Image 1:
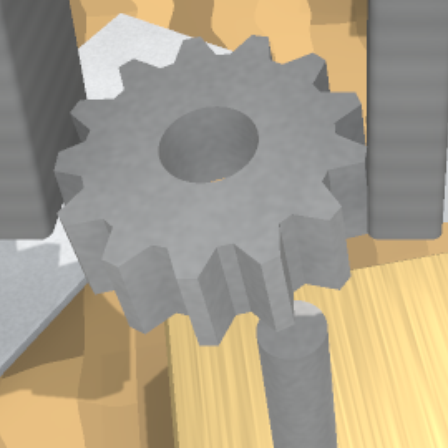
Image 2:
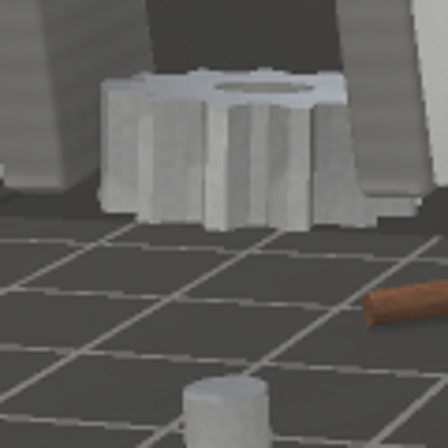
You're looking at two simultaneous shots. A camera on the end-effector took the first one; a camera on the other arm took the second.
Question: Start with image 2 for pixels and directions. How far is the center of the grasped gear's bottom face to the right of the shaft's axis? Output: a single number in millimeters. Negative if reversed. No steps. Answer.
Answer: 3.3

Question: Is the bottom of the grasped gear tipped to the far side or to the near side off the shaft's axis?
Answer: Near side

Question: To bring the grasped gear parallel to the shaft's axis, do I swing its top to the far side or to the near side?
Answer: Near side

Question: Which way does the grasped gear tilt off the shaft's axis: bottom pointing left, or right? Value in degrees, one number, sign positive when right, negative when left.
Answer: -5

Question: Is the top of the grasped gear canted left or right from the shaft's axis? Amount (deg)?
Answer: Right, 5°

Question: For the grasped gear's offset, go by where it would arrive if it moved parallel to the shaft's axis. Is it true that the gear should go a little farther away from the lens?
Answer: Yes

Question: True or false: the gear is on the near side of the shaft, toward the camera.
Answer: True
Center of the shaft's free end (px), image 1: [291, 328]
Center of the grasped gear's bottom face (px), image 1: [227, 214]
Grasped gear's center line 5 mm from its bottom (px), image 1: [216, 172]
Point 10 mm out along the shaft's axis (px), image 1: [282, 249]
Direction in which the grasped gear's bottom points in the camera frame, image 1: [0.07, 0.70, 0.71]
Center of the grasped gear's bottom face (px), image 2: [261, 203]
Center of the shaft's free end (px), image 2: [225, 388]
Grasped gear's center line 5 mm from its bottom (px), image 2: [262, 132]
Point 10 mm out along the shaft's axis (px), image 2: [216, 252]
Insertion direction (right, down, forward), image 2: [0.03, 0.99, 0.17]
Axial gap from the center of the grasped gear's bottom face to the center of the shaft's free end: 13.8 mm
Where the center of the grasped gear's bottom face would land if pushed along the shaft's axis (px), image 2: [272, 394]
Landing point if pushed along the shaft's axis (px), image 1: [245, 326]
